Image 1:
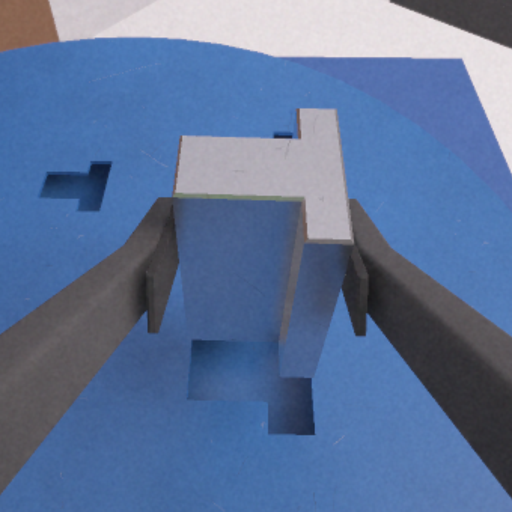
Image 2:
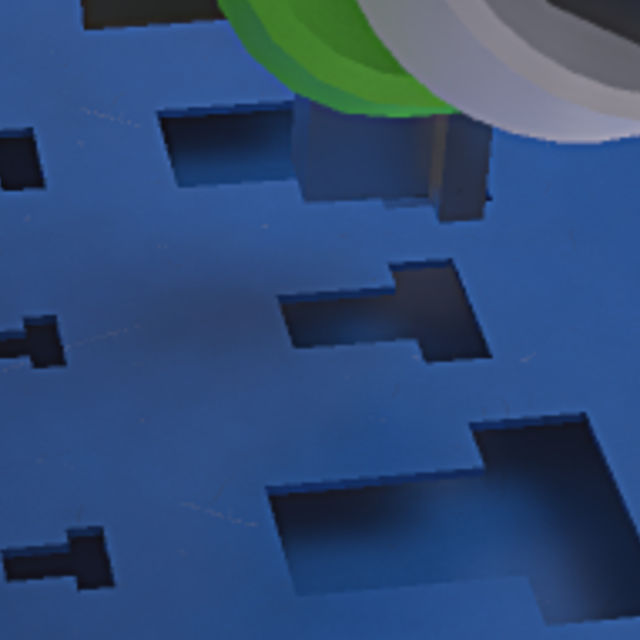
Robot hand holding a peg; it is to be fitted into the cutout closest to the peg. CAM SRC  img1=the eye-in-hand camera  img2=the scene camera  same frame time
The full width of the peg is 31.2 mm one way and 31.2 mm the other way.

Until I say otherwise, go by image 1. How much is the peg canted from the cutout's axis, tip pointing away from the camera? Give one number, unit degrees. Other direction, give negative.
+3.9

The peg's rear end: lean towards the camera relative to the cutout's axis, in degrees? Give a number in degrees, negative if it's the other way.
+3.9

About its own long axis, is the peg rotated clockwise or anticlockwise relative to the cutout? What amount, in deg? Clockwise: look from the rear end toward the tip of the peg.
0.0 deg

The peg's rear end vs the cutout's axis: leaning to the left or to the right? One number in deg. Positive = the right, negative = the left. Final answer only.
+1.6

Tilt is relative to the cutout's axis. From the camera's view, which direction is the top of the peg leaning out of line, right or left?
Right

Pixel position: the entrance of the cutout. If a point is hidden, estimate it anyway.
[249, 367]

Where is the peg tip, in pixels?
[250, 314]

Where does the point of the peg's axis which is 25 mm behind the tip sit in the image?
[253, 267]

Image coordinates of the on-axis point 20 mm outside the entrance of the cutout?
[250, 334]

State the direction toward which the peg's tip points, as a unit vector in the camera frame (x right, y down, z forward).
[-0.02, 0.70, 0.72]

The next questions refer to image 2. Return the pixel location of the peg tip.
[381, 178]

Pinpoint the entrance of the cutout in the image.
[378, 314]

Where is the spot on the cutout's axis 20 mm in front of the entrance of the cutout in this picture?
[381, 221]

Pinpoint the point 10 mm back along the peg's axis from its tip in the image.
[385, 132]

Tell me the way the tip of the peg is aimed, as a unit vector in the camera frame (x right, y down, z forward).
[-0.06, 0.78, 0.62]

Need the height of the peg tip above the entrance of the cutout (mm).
28.2

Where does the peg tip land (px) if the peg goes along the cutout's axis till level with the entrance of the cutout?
[377, 310]

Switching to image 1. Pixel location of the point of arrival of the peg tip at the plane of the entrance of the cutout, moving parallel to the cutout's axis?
[249, 362]

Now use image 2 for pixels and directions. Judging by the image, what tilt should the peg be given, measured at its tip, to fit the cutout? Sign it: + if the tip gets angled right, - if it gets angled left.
2.3°

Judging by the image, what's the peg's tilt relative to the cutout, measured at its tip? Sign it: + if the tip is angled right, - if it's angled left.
-2.3°
